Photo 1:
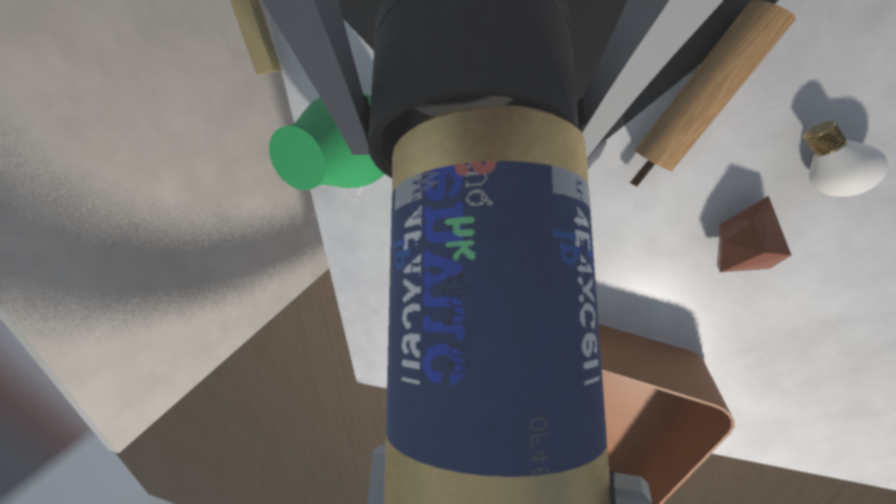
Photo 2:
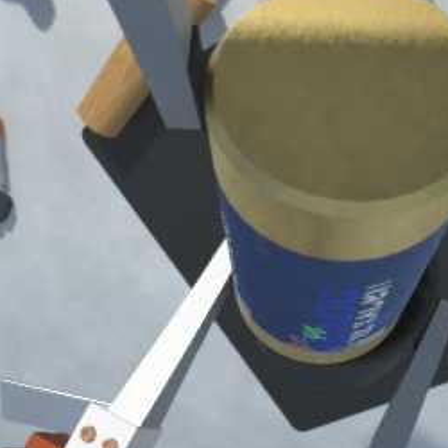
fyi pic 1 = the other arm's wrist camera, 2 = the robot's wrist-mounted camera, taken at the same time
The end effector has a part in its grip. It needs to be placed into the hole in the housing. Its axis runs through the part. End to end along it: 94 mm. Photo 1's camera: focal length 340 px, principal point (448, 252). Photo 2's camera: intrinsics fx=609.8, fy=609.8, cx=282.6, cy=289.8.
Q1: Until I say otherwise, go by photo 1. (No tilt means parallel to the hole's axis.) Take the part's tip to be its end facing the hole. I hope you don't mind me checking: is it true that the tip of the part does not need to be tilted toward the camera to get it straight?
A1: Yes

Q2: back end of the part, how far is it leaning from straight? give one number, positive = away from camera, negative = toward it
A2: +3°

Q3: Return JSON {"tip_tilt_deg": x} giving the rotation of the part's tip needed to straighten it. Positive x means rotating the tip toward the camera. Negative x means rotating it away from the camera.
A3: {"tip_tilt_deg": -3}

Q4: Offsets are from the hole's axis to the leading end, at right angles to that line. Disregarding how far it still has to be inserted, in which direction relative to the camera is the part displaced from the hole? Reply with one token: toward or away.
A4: toward

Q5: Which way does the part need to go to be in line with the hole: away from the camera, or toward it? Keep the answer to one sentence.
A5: It needs to go away from the camera.

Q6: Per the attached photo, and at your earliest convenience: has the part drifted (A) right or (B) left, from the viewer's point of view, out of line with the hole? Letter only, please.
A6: A
